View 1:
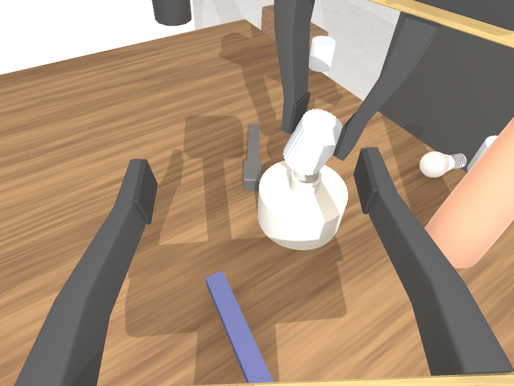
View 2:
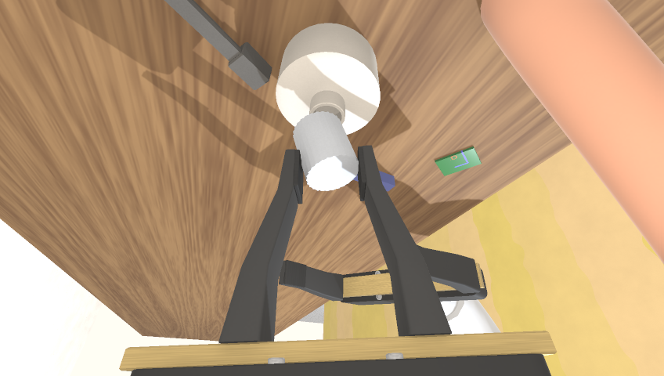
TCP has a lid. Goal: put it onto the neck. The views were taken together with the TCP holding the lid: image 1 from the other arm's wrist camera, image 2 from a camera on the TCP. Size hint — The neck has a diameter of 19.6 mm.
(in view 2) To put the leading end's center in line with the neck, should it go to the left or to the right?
Right
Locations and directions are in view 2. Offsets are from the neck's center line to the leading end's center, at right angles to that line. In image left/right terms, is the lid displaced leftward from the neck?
Yes
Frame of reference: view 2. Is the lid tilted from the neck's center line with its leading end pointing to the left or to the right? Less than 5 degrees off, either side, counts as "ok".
Left
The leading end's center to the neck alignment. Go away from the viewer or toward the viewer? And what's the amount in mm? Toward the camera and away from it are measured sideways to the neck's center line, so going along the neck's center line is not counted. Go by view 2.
0 mm
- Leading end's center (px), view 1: (302, 157)
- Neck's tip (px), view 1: (306, 174)
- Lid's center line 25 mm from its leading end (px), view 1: (320, 131)
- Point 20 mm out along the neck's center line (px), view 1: (311, 150)
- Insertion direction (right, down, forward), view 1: [-0.04, 0.67, 0.75]
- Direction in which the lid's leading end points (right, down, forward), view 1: [-0.28, 0.50, 0.82]
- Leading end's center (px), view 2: (317, 131)
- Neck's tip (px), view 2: (327, 117)
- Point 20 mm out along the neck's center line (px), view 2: (325, 144)
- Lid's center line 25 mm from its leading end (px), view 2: (330, 167)
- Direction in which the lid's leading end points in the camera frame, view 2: [-0.28, -0.78, 0.56]
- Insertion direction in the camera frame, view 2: [0.02, -0.81, 0.58]
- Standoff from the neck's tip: 11 mm
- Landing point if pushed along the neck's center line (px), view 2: (318, 116)
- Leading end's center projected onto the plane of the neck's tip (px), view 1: (300, 170)
